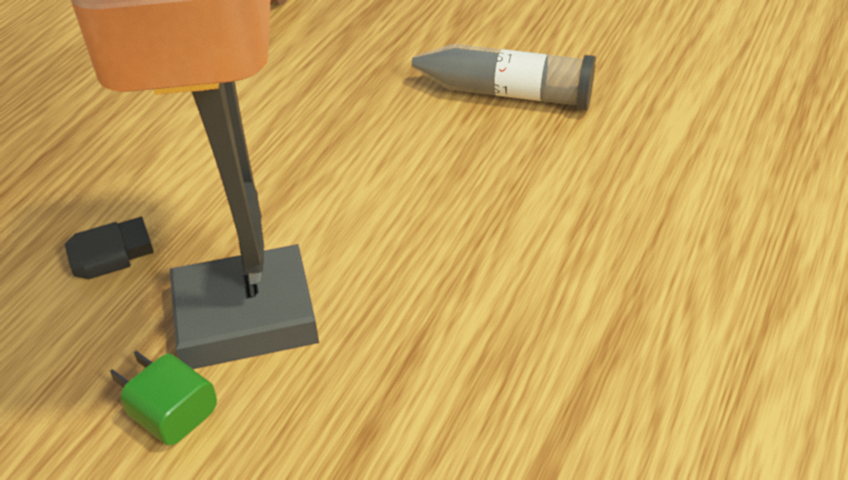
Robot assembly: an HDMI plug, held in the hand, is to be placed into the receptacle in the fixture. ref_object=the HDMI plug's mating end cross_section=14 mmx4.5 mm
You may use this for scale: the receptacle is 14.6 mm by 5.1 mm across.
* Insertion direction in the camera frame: [0.03, 0.72, 0.69]
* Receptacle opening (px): (250, 285)
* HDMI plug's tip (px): (255, 272)

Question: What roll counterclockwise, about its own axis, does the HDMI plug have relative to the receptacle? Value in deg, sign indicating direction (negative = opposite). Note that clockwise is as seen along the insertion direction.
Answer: -8

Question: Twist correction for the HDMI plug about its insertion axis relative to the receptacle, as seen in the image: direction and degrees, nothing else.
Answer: counterclockwise 8°
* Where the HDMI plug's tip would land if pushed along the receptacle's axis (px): (258, 284)

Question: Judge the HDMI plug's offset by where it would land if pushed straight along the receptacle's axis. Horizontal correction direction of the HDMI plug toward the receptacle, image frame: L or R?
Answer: L

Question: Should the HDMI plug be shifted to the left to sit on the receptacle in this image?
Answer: Yes
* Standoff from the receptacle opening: 0.0072 m
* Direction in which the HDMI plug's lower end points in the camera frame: [-0.02, 0.73, 0.68]

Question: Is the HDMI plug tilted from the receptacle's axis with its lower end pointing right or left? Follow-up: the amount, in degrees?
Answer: Left, 3 degrees

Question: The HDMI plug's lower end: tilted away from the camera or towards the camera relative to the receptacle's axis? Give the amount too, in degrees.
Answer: 0 degrees
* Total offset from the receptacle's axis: 0.0033 m
